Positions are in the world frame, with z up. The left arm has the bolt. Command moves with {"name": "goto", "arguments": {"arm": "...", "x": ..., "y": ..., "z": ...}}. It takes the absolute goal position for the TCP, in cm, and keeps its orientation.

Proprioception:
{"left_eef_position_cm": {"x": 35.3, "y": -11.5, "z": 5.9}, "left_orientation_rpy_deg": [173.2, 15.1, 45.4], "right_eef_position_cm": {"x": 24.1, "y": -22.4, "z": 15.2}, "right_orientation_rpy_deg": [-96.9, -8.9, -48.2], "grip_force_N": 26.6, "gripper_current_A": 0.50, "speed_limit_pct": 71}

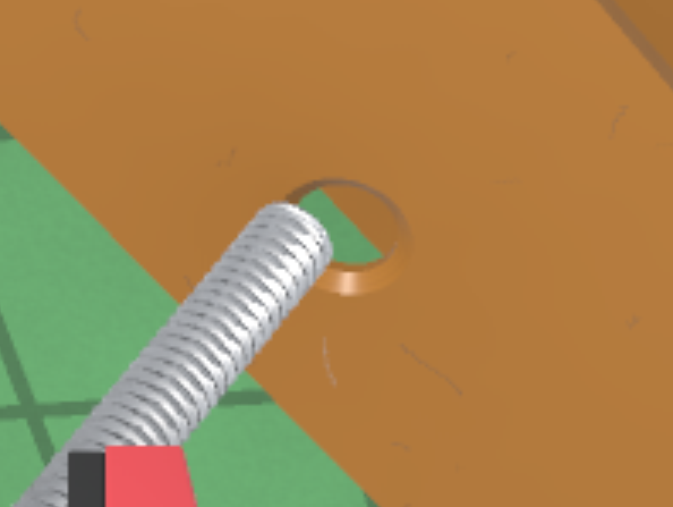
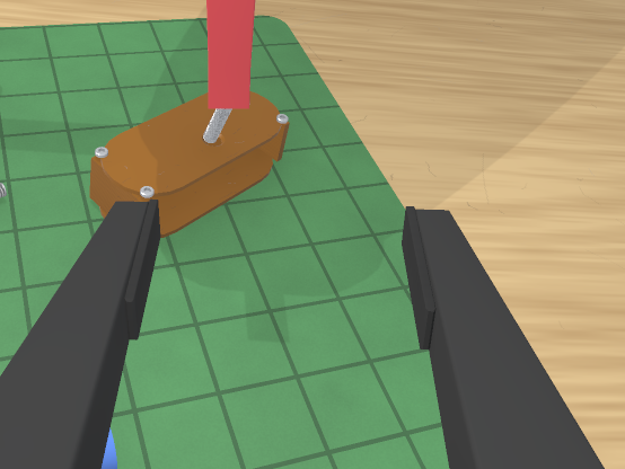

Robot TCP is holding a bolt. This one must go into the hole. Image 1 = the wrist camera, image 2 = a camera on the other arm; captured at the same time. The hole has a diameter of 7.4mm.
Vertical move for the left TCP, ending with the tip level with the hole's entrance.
{"name": "goto", "arguments": {"arm": "left", "x": 35.3, "y": -11.5, "z": 5.6}}
